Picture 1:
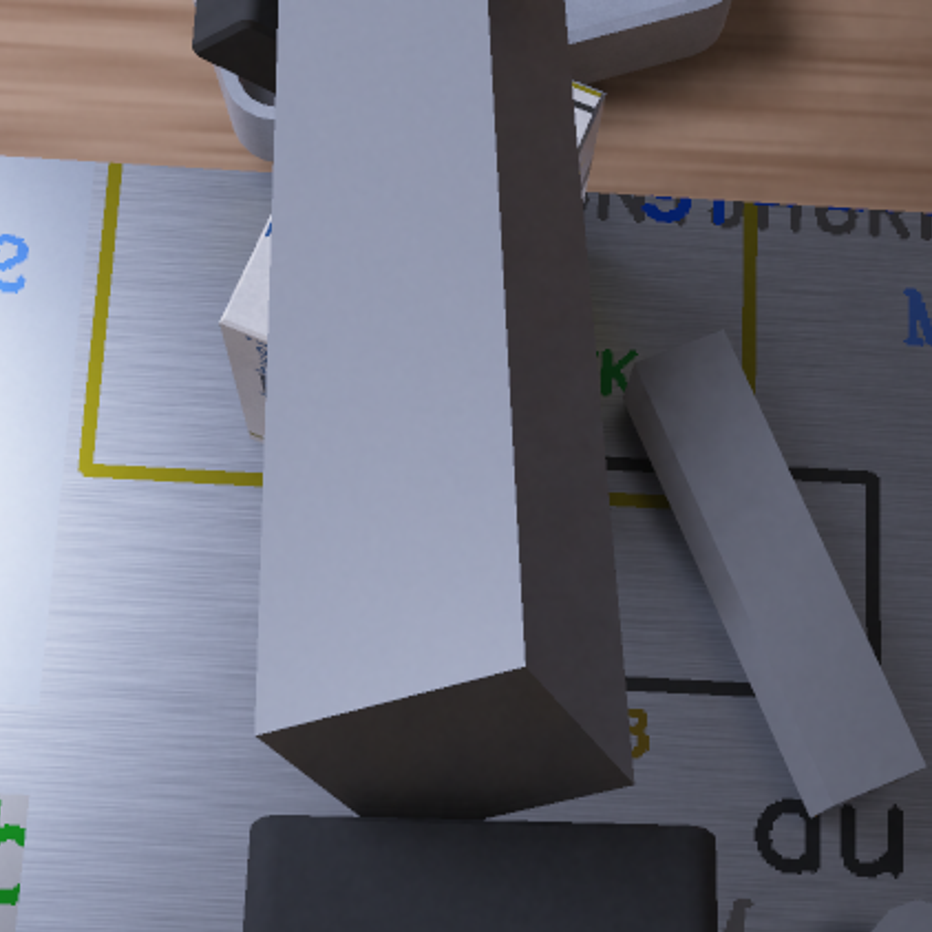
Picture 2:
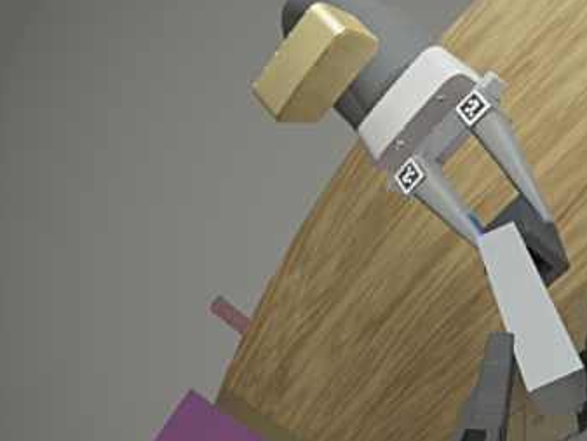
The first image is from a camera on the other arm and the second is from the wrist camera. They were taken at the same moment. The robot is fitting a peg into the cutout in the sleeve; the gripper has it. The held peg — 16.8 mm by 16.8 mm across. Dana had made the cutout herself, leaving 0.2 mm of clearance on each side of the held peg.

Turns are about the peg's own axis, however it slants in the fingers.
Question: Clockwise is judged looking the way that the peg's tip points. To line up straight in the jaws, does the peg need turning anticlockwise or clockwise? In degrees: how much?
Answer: 18 degrees clockwise
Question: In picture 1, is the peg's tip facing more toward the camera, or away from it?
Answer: Toward
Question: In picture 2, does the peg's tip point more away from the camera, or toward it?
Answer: Away
